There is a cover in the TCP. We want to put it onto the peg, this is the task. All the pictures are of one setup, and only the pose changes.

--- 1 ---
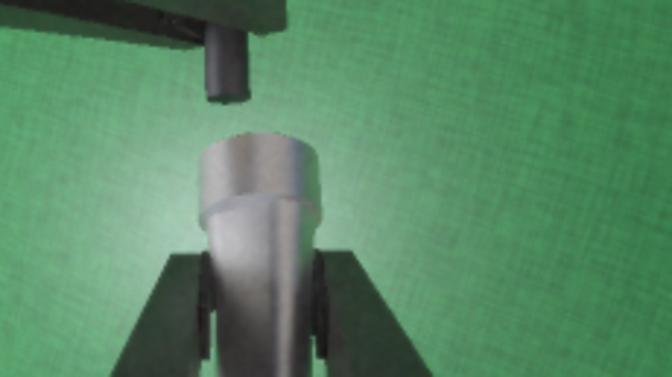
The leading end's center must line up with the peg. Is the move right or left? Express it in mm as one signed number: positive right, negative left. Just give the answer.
-4

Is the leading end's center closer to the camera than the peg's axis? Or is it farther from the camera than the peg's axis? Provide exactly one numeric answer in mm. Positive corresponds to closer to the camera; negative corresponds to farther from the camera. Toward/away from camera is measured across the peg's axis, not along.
-2
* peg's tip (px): x=228, y=99
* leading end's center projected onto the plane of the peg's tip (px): x=256, y=101

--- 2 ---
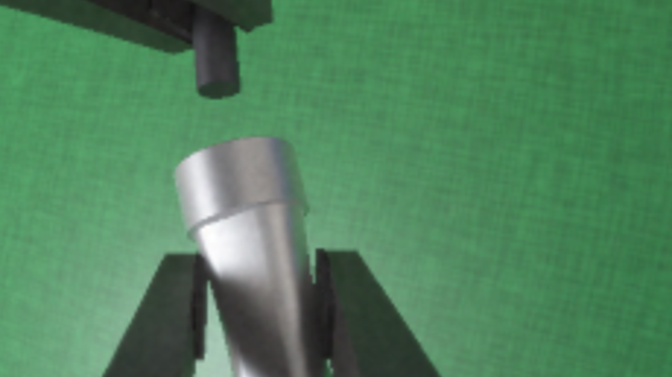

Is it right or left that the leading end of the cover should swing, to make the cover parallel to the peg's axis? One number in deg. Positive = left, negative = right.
-8

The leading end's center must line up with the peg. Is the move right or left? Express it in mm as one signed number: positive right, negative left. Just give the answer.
-1

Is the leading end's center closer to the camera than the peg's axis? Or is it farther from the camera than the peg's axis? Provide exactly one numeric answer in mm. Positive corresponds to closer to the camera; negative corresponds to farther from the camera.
0
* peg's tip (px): x=219, y=90
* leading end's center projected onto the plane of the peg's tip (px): x=228, y=89

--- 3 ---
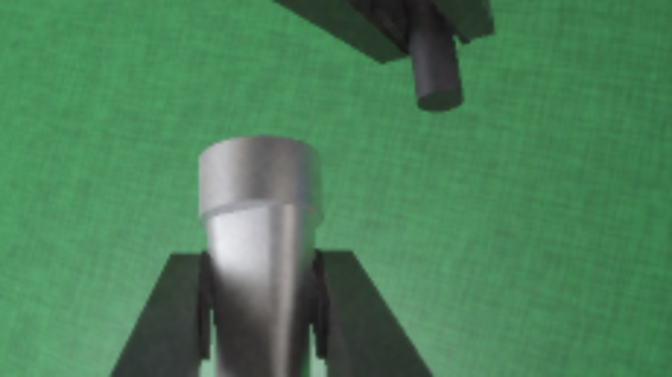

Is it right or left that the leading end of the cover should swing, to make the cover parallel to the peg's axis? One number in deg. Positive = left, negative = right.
1

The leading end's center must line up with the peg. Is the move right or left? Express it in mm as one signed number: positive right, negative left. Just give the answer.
28

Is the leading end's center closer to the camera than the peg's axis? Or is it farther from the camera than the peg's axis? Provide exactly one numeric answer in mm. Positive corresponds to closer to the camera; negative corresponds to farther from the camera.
-7
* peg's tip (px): x=440, y=101
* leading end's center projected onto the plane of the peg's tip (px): x=258, y=136

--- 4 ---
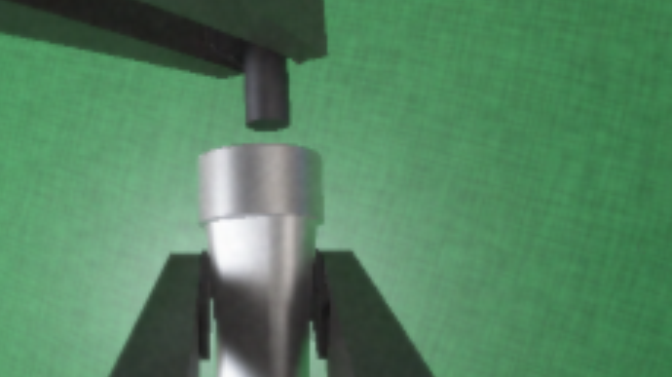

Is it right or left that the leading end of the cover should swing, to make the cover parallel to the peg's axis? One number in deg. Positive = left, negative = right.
0

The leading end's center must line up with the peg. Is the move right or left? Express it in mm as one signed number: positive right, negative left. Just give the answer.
2

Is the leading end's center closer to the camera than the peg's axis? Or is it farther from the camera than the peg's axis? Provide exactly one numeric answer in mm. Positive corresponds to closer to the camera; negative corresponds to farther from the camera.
2
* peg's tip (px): x=268, y=125
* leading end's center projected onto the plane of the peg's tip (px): x=258, y=121

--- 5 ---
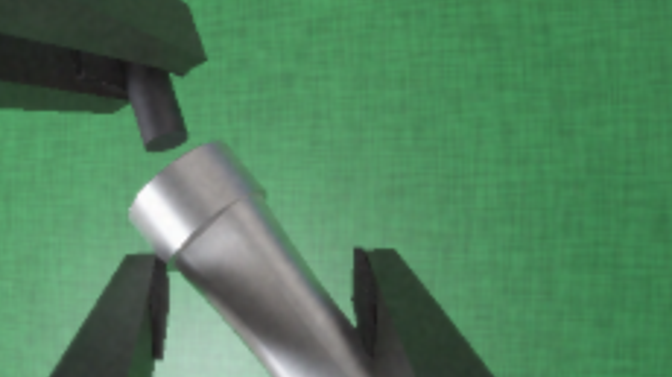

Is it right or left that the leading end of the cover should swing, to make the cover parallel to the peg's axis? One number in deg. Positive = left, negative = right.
-21

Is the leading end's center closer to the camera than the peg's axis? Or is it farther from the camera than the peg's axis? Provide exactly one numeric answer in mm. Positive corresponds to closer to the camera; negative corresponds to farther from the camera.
-3
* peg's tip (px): x=166, y=142
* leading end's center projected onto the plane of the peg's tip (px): x=168, y=148
